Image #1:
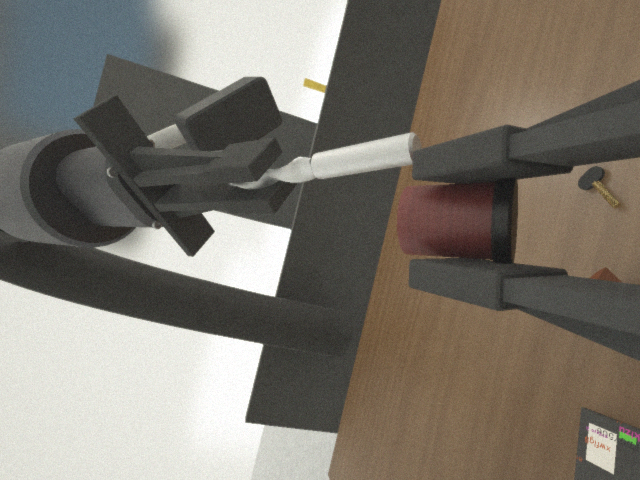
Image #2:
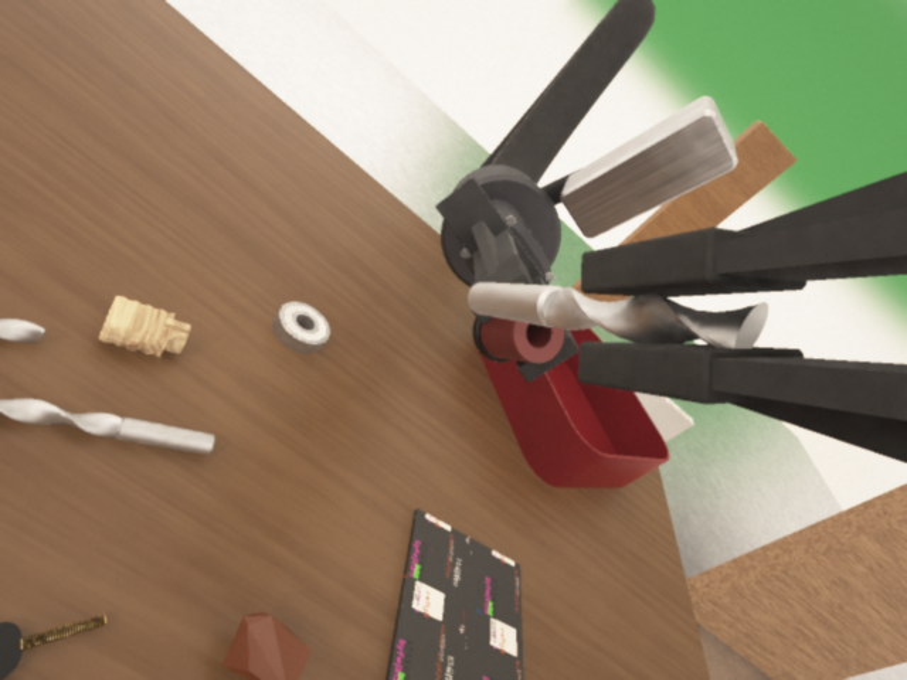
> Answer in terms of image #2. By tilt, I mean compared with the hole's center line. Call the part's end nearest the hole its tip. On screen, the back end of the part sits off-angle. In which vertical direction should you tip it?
Up
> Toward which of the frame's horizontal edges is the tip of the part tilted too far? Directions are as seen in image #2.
Toward the top edge
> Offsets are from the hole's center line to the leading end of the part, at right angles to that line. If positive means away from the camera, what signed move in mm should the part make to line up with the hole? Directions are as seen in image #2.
+21.4 mm
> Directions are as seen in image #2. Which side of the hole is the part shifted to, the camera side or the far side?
The camera side, 21.4 mm.
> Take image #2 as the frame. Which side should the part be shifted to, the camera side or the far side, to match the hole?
The far side, 21.4 mm.
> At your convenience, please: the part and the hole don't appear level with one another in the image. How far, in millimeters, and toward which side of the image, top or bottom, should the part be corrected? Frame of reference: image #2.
Toward the bottom, 11.0 mm
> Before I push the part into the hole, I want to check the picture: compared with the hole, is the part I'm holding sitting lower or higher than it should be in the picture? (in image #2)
higher
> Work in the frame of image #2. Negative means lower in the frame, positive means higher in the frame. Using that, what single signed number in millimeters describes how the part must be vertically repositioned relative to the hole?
-11.0 mm
